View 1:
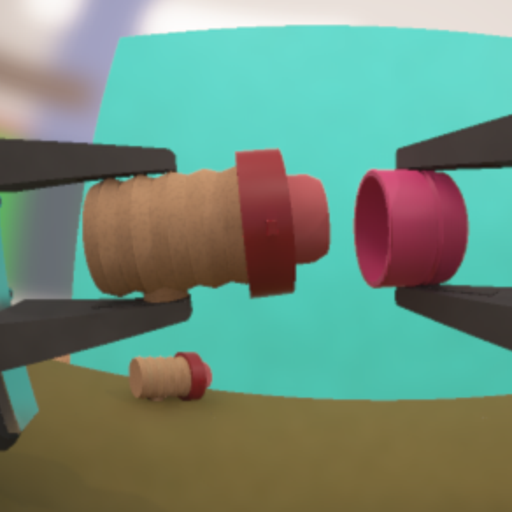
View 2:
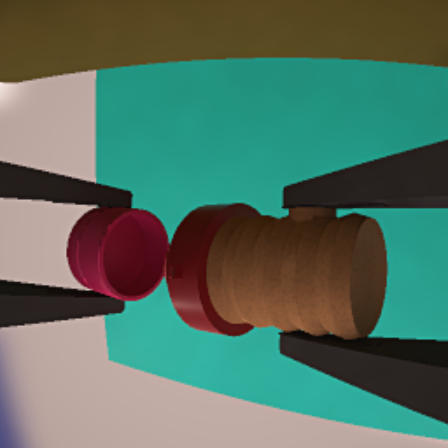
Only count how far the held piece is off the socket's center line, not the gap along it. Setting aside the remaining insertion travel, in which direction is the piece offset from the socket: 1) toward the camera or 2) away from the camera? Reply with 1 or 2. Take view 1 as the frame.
2

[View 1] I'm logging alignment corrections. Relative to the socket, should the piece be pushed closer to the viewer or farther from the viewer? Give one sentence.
It should be pushed closer to the viewer.

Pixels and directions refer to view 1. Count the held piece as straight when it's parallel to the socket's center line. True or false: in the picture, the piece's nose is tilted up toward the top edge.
True

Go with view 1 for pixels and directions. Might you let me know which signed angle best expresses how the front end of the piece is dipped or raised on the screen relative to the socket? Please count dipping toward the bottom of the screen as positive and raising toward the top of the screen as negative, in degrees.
-5°

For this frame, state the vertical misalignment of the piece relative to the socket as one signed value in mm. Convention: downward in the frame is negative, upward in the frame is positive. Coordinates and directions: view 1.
+3.8 mm
